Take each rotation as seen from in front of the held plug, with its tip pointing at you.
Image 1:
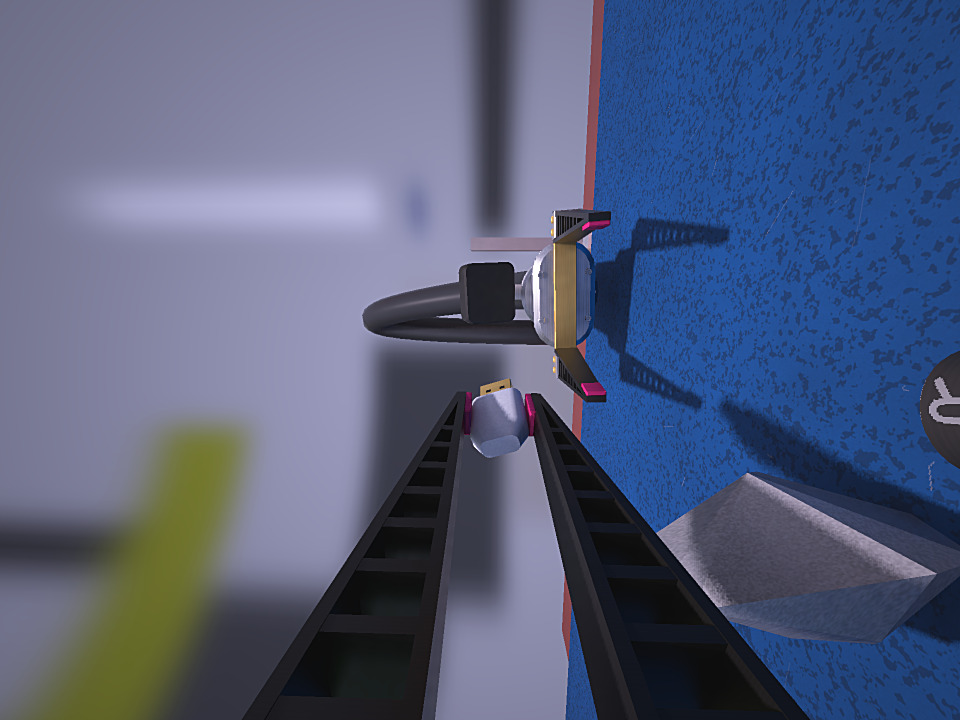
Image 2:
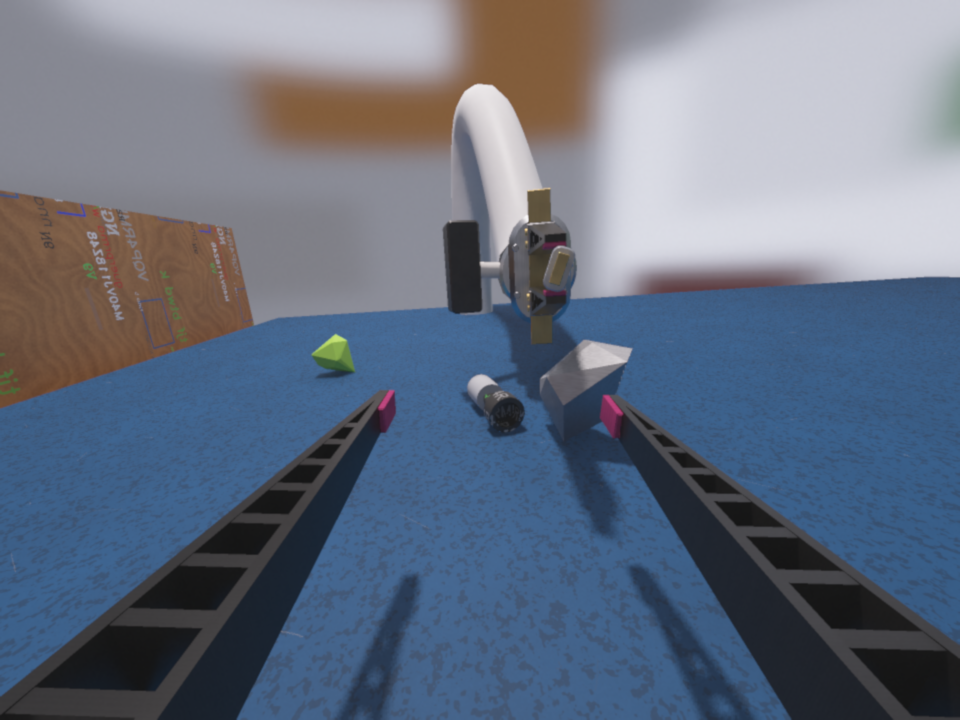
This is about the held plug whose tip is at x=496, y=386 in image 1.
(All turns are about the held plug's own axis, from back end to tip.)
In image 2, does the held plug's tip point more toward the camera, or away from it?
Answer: Toward
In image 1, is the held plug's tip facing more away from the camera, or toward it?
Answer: Away
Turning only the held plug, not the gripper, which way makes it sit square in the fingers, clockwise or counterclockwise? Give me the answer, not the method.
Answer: Counterclockwise
